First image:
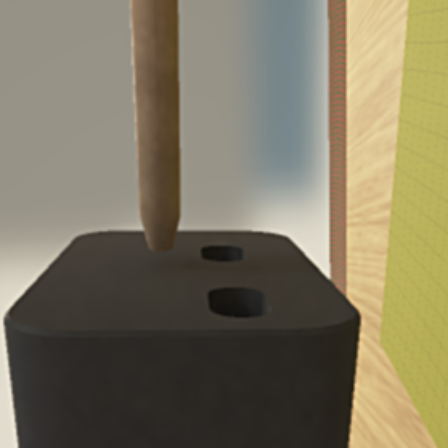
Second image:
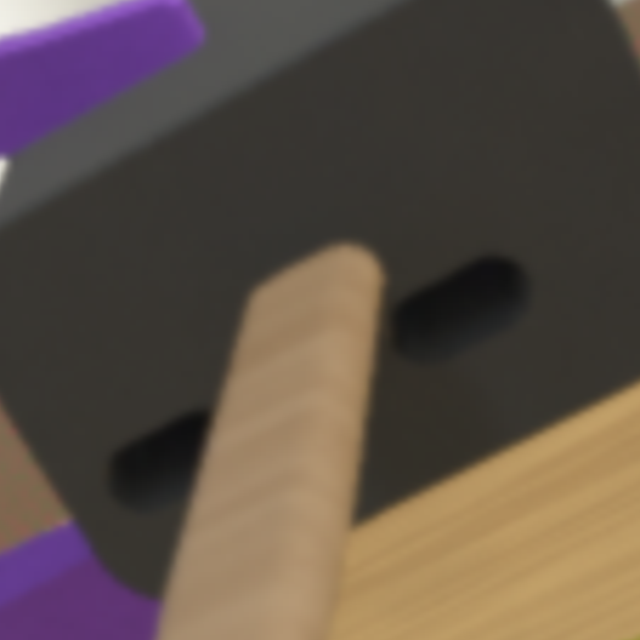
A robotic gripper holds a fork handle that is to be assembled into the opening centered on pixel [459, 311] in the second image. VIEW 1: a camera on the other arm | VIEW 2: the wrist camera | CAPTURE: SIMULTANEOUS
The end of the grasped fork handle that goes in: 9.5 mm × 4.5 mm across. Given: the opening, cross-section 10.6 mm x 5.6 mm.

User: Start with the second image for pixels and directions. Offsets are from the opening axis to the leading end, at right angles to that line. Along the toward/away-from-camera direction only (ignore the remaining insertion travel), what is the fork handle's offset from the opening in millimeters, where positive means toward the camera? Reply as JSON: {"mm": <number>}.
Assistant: {"mm": 5.2}
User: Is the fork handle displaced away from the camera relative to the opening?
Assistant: No
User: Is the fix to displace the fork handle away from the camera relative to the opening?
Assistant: Yes
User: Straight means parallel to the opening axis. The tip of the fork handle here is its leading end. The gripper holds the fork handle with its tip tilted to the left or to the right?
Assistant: The tip is tilted to the right.
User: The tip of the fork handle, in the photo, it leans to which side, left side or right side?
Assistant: right
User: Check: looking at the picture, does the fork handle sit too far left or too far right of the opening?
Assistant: Too far left
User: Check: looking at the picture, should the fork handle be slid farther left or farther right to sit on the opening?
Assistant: Farther right
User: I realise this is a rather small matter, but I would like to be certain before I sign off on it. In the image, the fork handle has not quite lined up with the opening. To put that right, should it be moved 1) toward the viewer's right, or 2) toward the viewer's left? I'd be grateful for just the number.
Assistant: 1
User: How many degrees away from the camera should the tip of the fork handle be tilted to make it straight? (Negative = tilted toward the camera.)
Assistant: 2°
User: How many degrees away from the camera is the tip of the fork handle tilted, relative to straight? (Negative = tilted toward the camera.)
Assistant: -2°
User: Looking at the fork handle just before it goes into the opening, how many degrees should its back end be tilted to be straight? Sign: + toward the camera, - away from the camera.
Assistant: +2°
